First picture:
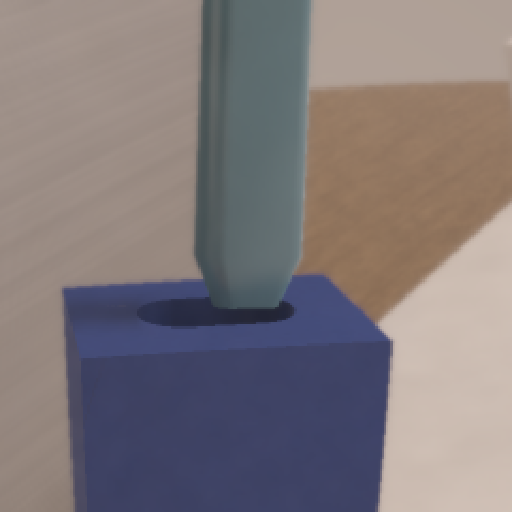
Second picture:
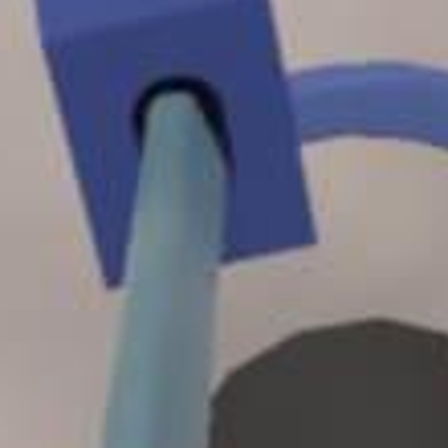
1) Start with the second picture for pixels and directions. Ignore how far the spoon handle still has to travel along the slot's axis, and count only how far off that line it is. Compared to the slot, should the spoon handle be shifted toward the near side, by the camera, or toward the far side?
Toward the far side, 2.1 mm.
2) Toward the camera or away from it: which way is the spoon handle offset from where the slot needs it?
Toward
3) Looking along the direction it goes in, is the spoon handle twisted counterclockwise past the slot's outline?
Yes.
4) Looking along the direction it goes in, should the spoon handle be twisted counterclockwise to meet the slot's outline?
No.
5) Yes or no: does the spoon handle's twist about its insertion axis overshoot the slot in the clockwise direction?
No
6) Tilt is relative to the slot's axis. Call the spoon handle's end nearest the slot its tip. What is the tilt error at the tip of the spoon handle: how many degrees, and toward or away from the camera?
4.2° away from the camera
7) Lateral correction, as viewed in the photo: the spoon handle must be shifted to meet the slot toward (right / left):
Left
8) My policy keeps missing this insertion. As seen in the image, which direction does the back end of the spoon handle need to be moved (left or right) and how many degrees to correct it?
Right, 8.7 degrees
